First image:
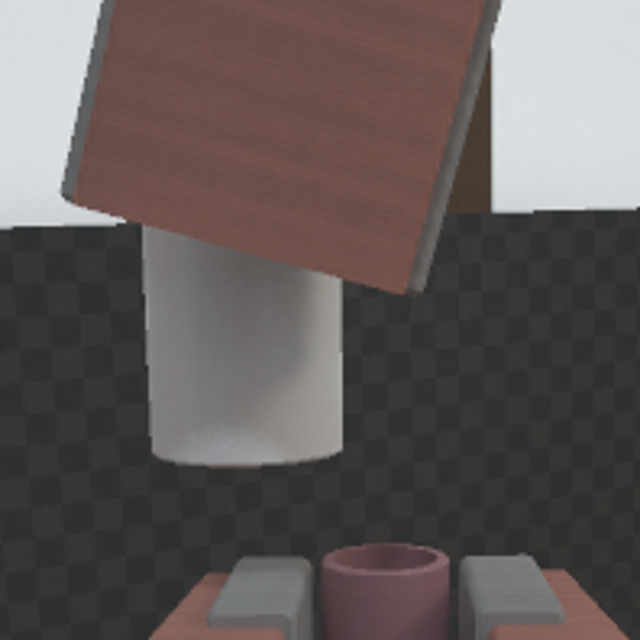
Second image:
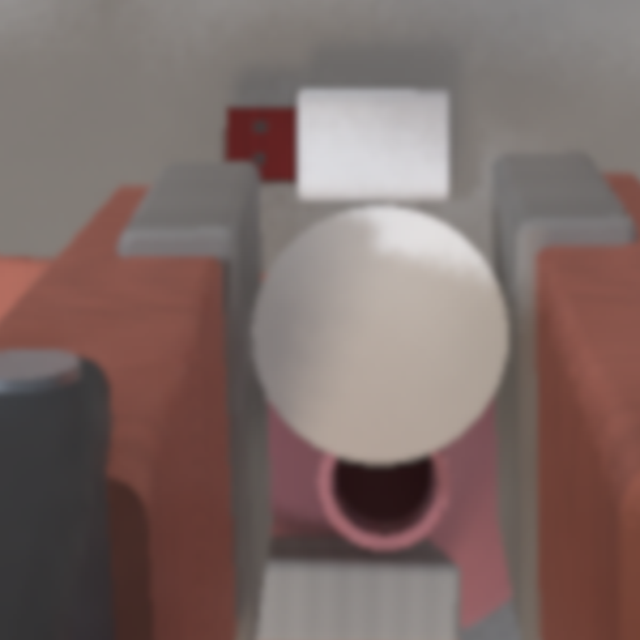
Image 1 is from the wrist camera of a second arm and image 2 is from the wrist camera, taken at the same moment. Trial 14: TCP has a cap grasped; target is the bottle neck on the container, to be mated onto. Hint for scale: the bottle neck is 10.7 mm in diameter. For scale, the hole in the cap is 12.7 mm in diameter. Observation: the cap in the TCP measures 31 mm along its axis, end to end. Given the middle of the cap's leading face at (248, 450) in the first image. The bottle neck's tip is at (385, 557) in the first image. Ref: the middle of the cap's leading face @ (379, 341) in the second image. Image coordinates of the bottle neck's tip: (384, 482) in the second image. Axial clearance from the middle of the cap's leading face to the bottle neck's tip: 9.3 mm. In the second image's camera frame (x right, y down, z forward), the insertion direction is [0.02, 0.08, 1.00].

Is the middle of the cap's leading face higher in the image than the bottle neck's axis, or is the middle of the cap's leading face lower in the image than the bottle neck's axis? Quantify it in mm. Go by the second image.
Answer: Higher, 11 mm
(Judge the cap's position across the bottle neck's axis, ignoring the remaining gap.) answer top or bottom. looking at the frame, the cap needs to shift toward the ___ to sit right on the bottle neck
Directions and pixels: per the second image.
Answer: bottom
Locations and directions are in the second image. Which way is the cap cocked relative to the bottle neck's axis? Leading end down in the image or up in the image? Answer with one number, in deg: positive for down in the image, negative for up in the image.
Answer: 0
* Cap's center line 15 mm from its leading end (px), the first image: (242, 266)
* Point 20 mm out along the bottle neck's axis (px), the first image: (382, 318)
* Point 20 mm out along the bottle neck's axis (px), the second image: (384, 498)
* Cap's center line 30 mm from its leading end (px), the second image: (379, 334)
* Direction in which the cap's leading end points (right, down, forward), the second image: [0.02, 0.08, 1.00]
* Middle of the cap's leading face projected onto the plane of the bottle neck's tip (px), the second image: (379, 343)
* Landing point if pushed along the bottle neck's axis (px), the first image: (251, 560)
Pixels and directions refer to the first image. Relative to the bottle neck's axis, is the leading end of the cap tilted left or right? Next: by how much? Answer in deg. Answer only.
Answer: 0°
